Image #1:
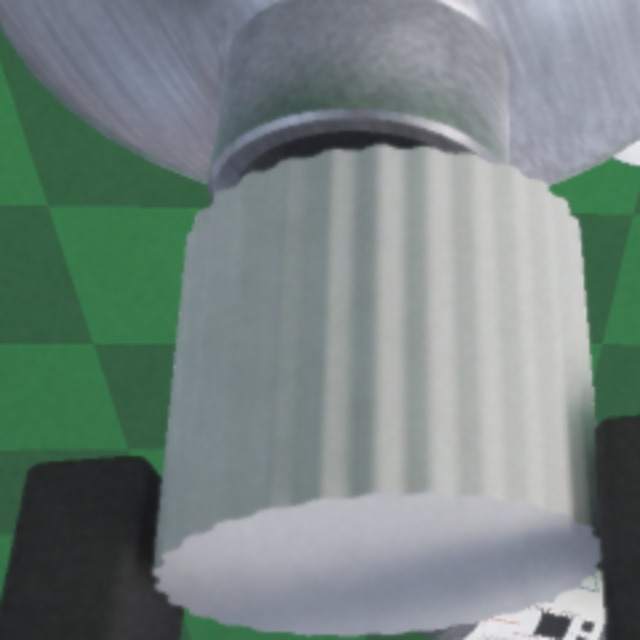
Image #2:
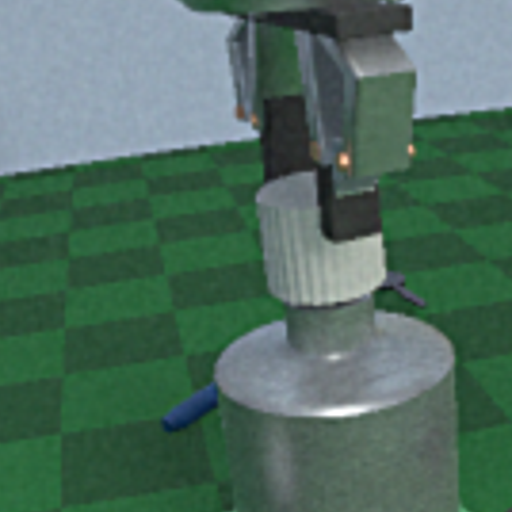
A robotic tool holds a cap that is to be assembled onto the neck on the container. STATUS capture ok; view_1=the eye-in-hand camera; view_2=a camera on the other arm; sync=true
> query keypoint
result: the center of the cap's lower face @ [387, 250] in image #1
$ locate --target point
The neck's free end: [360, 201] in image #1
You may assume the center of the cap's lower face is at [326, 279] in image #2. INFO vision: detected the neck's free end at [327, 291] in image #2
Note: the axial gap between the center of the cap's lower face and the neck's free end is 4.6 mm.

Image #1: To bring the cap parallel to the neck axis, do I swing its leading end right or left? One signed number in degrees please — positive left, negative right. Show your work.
Leading end at [387, 250]
20 mm back along its center line: [386, 483]
If it were straight, that would be at [376, 480]
The difference has a component of 9.9 px right
At about 13.38 px/mm, that's 9.9 / 13.38 = 0.7 mm
Its back end leans asin(0.7 / 20) = 2° that way, so its leading end points left
=> -2
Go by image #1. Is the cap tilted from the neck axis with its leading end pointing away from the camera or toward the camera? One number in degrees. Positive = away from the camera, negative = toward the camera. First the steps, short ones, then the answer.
If it were straight, the cap would be seen about 59° from end-on
It's seen about 61° from end-on
Its back end leans 61 - 59 = 2° away from the camera, so its leading end points toward the camera
=> -2
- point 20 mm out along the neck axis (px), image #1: [346, 421]
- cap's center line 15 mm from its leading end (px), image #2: [321, 229]
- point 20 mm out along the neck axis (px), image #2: [321, 224]
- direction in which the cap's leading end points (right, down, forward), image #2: [0.08, 0.92, 0.38]
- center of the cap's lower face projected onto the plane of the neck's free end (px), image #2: [328, 295]
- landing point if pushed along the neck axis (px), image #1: [390, 203]
